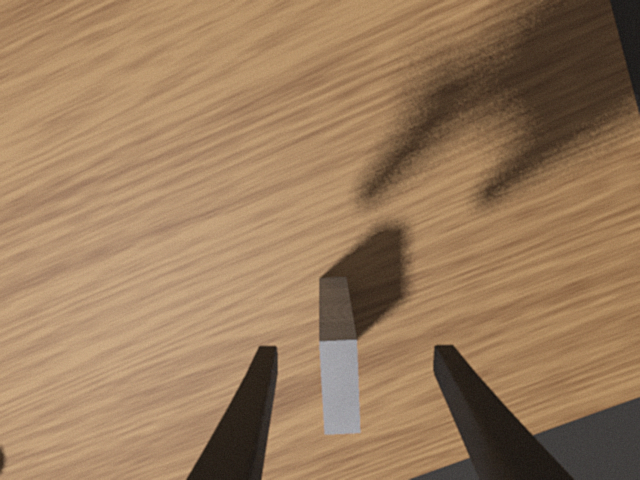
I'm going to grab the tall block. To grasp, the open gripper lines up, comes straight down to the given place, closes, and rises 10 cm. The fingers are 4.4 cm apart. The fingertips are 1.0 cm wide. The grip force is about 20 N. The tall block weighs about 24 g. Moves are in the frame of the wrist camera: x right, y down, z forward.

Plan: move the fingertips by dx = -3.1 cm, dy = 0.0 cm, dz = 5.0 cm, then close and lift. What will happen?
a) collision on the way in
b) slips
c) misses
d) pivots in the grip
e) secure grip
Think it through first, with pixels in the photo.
Open fingertips: (208, 327) and (323, 326)
Their height above the table: 3.4 cm
Way in: a finger hits the tall block at (325, 375).
Answer: a

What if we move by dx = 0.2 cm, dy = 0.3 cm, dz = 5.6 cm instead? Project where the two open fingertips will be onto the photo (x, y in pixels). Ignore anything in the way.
(295, 332) and (406, 331)

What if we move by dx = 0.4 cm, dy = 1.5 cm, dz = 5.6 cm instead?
(298, 361) and (409, 360)

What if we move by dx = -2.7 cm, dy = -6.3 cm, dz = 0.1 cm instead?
(184, 136) and (338, 135)
